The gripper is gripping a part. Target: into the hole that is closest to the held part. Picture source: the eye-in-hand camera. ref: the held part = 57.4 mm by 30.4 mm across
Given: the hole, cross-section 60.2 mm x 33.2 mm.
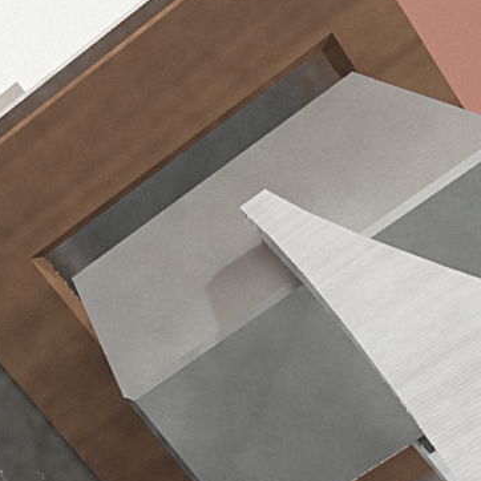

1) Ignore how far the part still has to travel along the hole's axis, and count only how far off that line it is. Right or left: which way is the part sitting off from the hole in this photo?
right
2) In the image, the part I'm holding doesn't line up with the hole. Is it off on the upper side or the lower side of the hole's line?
lower
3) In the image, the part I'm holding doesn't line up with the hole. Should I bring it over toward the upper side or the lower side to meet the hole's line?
upper
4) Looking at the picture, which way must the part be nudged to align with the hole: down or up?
Up
